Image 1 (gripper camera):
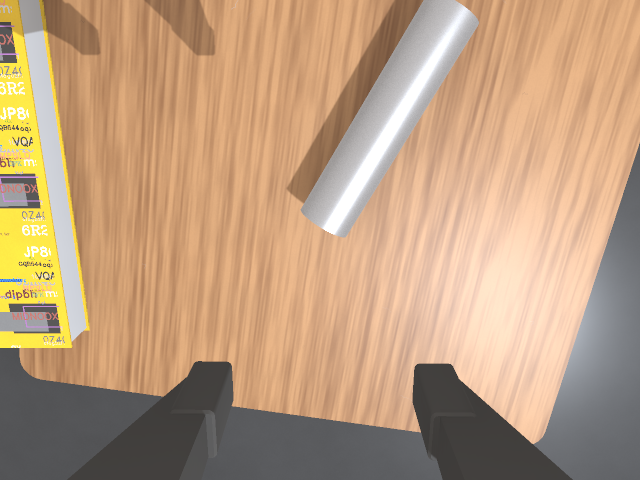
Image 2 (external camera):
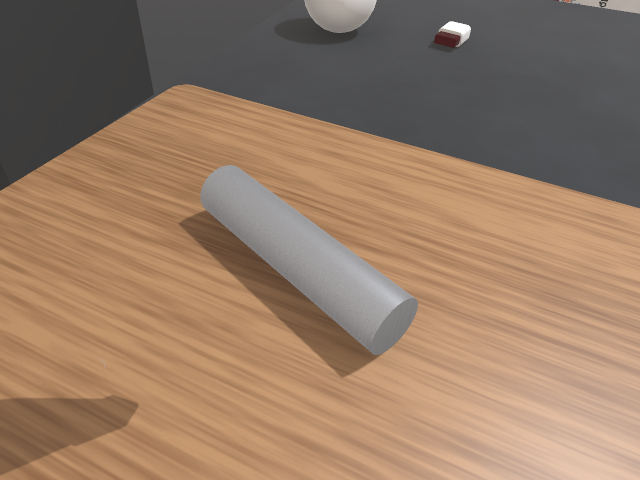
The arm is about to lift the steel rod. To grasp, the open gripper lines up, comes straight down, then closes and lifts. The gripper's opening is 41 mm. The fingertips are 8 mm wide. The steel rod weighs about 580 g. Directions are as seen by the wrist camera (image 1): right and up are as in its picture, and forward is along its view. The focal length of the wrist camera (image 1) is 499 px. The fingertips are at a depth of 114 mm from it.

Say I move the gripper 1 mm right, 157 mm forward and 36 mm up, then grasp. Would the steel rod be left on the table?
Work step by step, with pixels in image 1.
Open fingertips: (286, 232) and (361, 233)
Their height above the table: 9 mm
Way in: clear.
The fingers overlap it by 17 mm from their tips.
They only catch its edge, so the first finger pushes it aside.
Answer: Yes.
